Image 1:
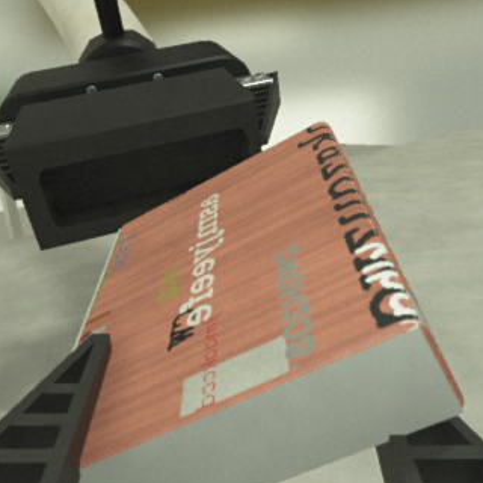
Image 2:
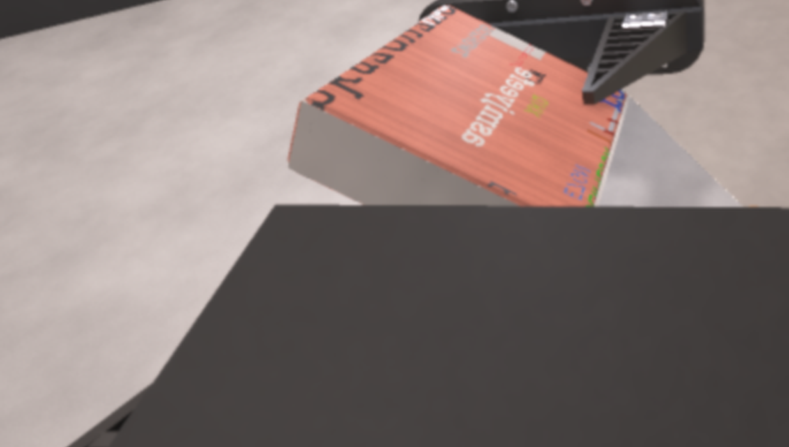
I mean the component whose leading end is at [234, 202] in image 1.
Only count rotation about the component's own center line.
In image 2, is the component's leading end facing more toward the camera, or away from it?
Toward
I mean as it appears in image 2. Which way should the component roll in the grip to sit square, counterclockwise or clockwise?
Counterclockwise
